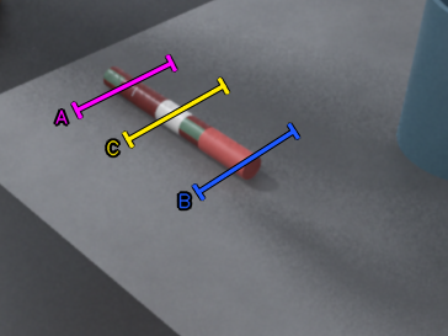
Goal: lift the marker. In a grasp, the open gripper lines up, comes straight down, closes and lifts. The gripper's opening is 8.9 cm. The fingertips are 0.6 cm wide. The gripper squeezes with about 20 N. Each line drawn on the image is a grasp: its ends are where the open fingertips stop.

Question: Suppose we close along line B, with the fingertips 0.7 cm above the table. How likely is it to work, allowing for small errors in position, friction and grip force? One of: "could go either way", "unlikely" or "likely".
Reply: likely
